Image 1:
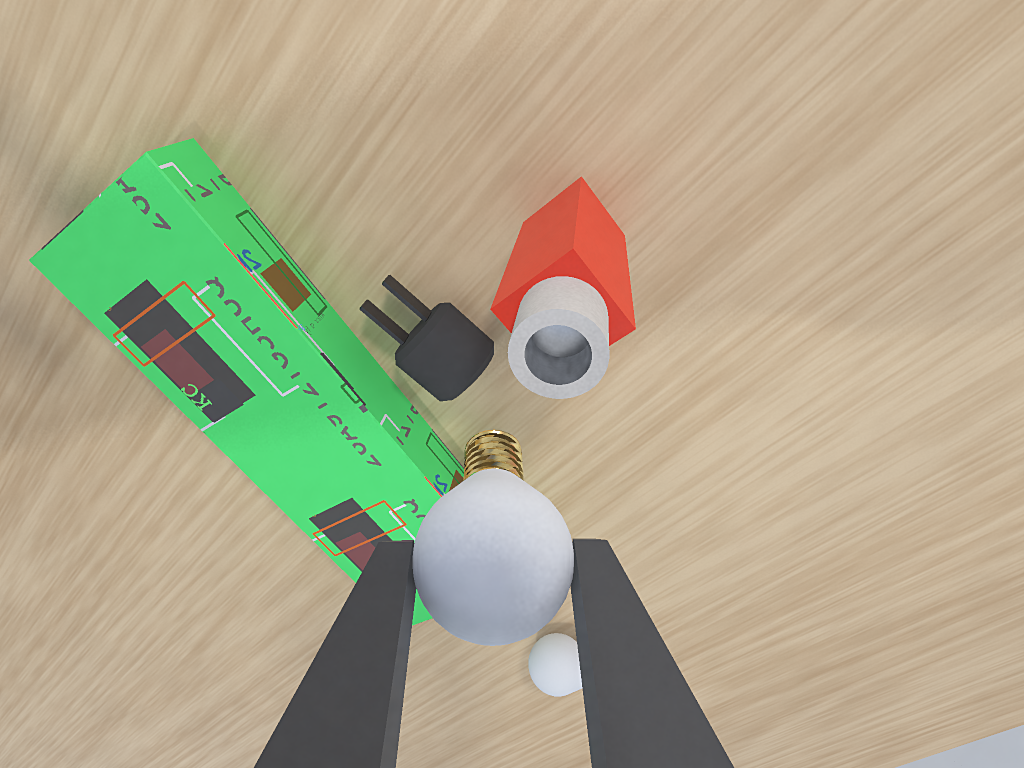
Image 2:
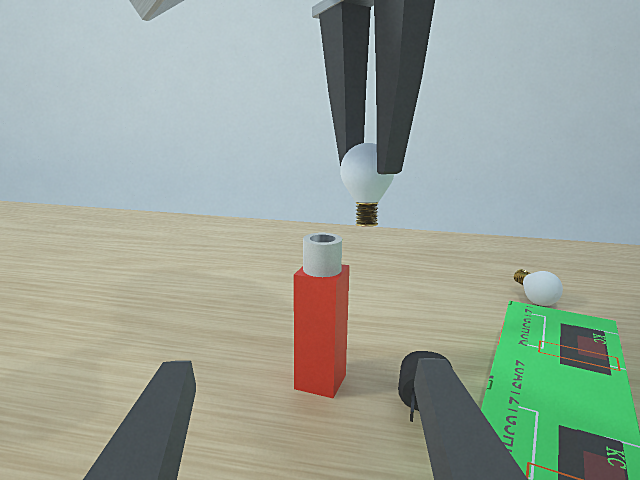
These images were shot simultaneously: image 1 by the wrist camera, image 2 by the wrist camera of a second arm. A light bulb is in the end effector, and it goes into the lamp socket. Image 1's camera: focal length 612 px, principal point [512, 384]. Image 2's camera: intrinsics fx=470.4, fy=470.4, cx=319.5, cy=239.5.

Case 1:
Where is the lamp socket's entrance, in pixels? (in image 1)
[558, 355]
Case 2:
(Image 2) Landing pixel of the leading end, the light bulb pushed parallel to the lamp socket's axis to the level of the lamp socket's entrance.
[366, 239]
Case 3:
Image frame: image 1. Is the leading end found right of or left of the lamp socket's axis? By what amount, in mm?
left, 9.2 mm
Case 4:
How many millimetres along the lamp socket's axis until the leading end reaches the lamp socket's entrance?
7.8 mm
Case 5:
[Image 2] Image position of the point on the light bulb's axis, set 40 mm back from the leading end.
[367, 145]
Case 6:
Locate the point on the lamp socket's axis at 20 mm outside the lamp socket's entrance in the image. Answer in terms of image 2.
[323, 200]
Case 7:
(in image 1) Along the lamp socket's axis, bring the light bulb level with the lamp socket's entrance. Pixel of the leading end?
[498, 428]
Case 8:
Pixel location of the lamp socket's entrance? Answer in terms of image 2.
[322, 238]
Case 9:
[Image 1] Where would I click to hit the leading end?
[493, 450]
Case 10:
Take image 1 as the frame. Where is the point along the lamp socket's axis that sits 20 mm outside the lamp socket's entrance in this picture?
[551, 410]
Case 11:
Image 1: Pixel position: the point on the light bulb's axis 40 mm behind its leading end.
[493, 623]
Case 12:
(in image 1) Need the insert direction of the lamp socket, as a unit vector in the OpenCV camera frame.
[0.12, -0.51, 0.85]
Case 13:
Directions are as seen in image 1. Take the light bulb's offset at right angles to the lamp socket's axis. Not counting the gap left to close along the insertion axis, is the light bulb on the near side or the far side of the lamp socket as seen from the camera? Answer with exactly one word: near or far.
far
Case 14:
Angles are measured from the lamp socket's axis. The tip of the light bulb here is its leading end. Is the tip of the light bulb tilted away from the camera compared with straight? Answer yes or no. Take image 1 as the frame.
no
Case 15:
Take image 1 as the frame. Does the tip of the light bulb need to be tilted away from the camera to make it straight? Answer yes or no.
yes
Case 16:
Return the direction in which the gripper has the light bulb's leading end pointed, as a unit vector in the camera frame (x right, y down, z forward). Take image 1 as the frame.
[-0.03, -0.57, 0.82]
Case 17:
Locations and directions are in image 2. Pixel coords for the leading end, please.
[366, 225]
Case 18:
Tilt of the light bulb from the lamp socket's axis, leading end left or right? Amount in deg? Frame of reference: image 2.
right, 1.3°
